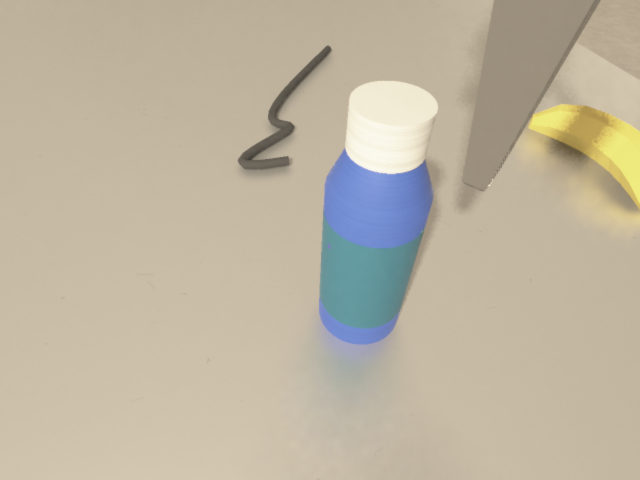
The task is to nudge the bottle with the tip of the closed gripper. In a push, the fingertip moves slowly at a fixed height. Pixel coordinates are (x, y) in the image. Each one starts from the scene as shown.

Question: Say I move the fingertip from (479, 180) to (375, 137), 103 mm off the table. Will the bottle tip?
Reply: Yes

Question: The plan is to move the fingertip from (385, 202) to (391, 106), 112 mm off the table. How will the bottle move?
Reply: It starts to tip over.
